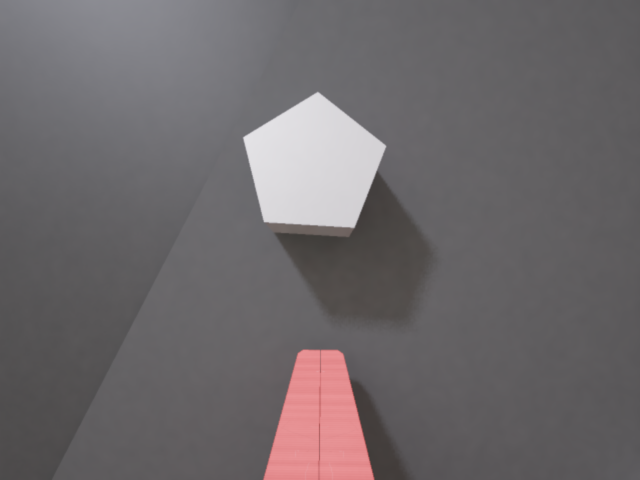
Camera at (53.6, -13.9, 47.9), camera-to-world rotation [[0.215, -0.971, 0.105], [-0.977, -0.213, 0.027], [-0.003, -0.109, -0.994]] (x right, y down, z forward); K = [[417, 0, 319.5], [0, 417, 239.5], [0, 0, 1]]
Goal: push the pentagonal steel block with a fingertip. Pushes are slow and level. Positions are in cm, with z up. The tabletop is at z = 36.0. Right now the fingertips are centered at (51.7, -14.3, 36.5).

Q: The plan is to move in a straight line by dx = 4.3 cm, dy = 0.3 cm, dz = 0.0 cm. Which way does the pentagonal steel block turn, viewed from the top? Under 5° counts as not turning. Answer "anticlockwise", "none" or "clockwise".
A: anticlockwise

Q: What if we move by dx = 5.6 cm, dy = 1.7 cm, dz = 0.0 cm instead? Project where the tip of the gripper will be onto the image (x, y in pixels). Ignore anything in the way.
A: (305, 148)
